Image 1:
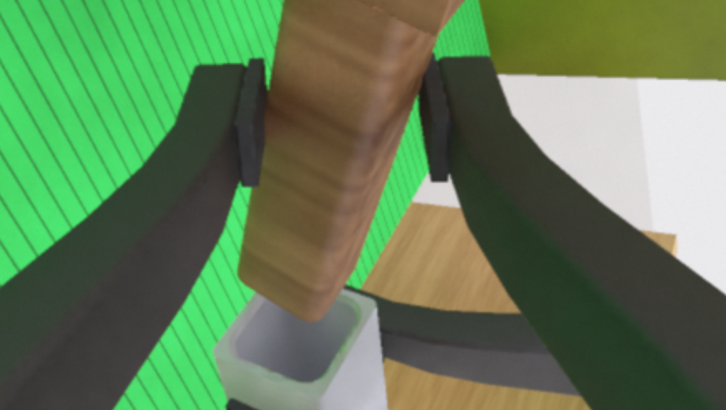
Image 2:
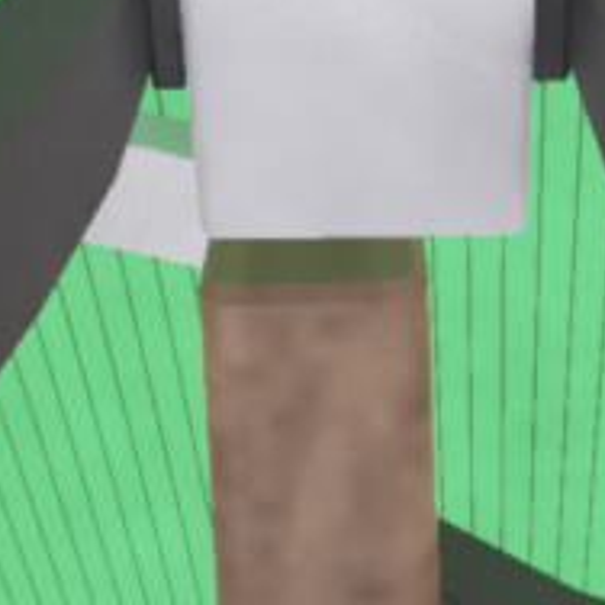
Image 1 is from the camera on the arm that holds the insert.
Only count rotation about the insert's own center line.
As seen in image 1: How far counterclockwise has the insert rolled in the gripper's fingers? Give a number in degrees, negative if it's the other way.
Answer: -29
